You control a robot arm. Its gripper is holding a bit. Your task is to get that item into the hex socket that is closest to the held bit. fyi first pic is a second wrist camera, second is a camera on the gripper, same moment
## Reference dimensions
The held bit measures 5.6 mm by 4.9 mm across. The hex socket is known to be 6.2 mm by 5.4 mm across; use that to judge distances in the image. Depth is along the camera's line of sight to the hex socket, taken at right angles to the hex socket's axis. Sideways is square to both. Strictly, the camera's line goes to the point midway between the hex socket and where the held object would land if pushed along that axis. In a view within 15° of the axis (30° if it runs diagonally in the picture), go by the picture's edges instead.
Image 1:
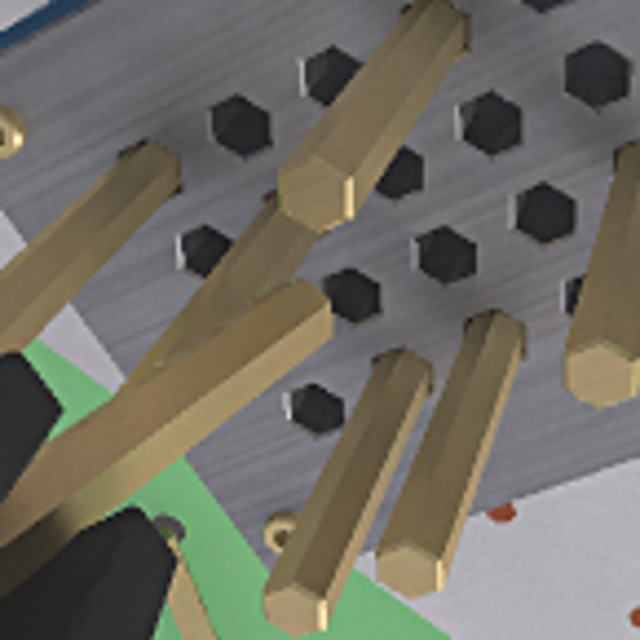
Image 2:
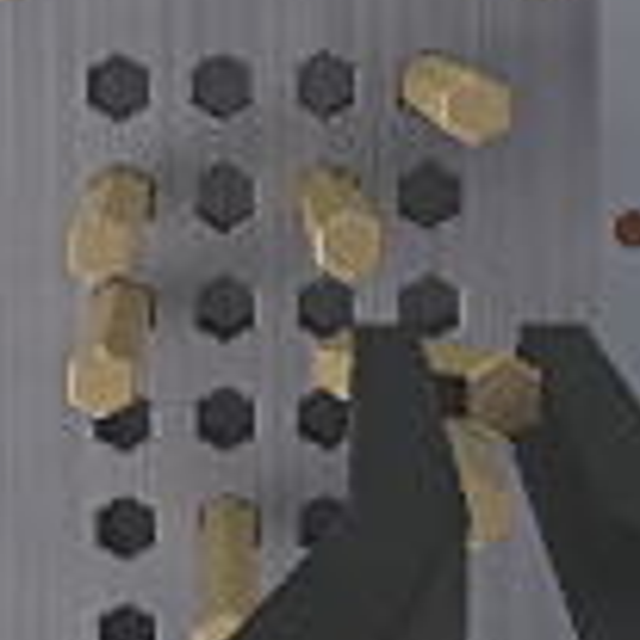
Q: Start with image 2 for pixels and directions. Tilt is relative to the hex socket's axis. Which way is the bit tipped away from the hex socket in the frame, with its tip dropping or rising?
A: dropping
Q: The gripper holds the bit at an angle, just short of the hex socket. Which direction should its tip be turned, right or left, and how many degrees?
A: Right, 11 degrees
